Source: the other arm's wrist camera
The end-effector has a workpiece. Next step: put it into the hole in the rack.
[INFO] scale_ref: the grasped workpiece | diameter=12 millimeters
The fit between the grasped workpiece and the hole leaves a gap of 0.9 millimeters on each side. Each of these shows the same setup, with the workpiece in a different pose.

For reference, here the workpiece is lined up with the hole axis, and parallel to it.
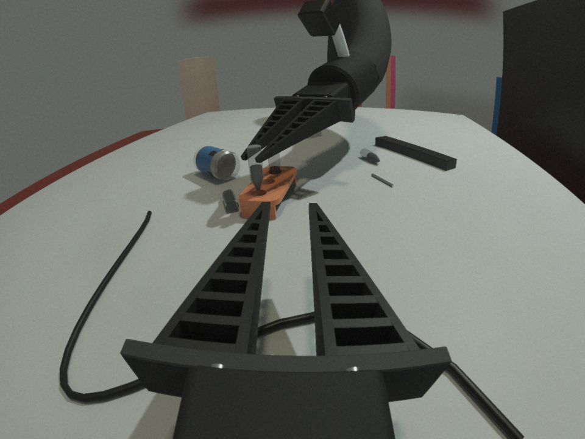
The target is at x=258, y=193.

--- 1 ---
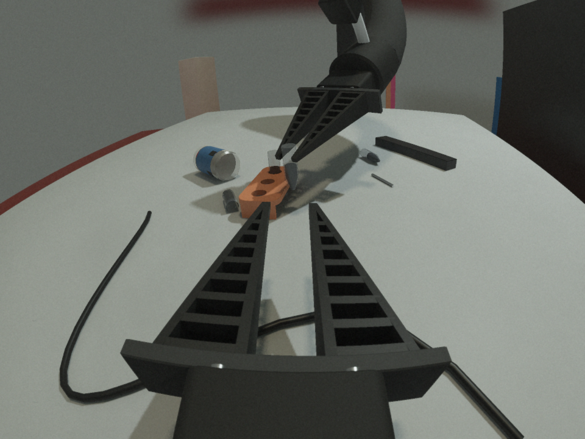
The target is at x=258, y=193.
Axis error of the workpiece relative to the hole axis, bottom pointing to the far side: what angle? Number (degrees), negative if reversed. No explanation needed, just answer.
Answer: +3.4
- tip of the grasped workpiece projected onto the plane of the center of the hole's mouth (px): x=293, y=191
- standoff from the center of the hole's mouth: 1.5 mm

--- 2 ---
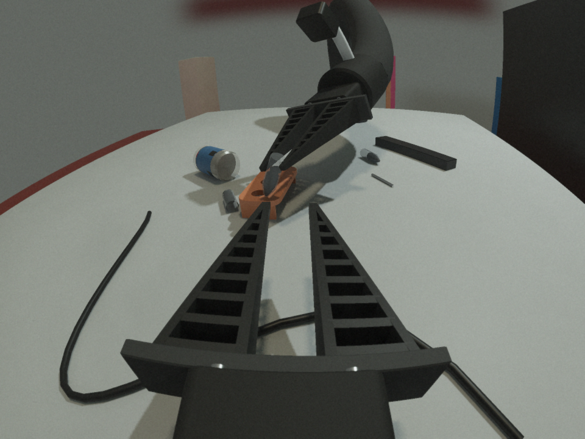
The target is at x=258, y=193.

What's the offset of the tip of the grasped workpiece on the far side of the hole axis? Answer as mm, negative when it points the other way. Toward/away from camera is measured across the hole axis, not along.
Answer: -10.2

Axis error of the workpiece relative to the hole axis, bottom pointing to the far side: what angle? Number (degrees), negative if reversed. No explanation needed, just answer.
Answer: +16.8
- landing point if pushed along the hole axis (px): x=266, y=197
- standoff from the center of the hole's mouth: 0.8 mm

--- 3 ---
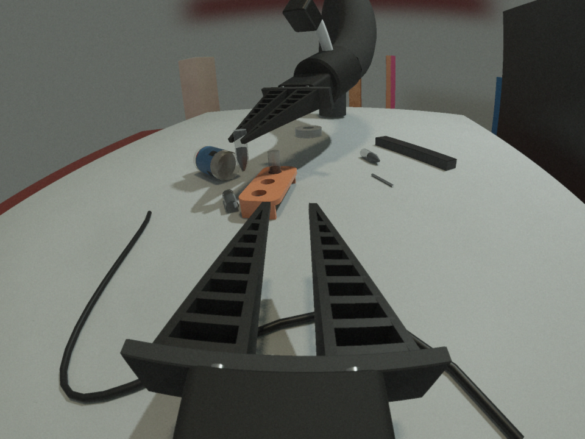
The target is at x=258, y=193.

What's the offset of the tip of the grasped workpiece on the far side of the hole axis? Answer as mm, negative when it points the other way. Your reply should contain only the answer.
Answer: +30.3

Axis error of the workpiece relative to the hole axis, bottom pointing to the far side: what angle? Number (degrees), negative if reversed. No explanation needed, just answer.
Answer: -2.8
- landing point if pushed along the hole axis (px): x=245, y=182
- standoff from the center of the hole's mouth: 11.3 mm

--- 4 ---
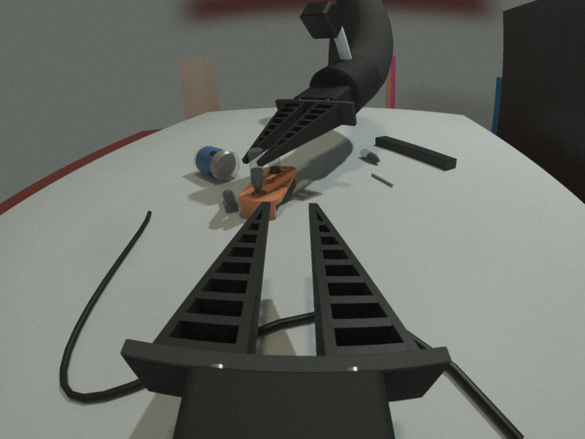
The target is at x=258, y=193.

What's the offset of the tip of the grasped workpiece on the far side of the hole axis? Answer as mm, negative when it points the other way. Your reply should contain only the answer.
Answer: -2.3

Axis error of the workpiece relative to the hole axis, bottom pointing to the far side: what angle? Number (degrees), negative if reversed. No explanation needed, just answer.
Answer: +2.8
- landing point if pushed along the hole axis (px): x=258, y=194
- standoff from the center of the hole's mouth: 0.2 mm

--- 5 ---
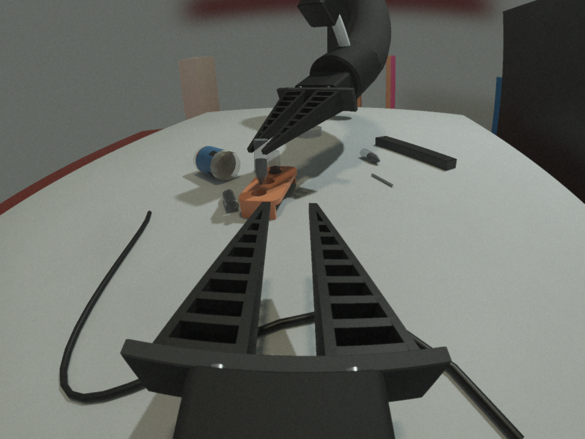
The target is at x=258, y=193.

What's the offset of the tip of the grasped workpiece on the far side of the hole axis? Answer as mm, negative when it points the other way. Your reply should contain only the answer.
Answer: +2.9

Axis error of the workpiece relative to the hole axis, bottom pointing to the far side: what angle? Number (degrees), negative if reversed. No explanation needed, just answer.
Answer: -4.6
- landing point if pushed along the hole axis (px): x=261, y=191
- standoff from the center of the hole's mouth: 6.2 mm

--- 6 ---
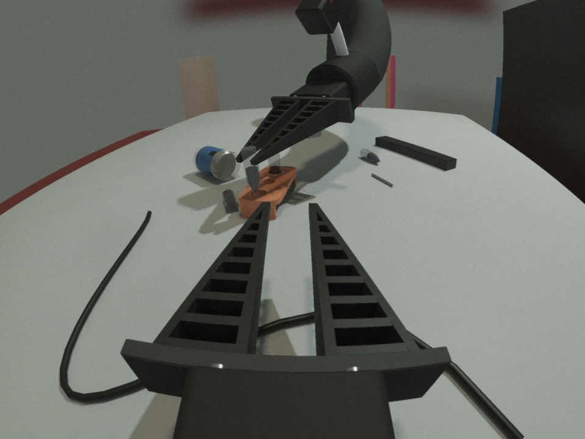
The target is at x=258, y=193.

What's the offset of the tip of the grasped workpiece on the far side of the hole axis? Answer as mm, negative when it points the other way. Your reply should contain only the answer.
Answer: -7.7

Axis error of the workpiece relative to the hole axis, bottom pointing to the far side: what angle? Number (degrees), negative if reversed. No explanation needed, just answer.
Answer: +1.0
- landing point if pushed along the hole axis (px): x=256, y=196
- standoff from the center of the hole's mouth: 3.4 mm

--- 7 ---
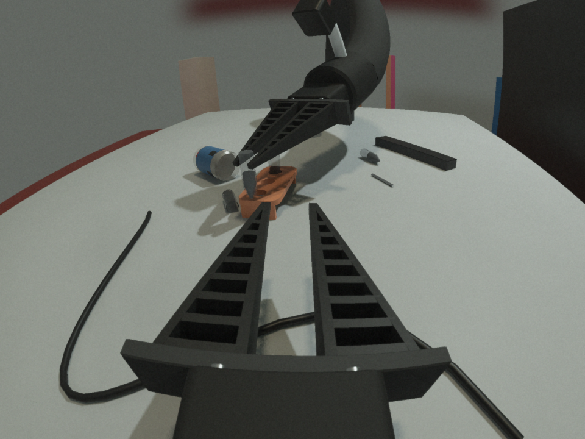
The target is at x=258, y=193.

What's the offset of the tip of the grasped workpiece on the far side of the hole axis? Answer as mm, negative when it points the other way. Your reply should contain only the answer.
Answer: -11.6

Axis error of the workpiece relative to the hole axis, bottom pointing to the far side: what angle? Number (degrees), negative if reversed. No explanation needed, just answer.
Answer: -0.4
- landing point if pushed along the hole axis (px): x=252, y=199
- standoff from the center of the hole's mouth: 1.3 mm
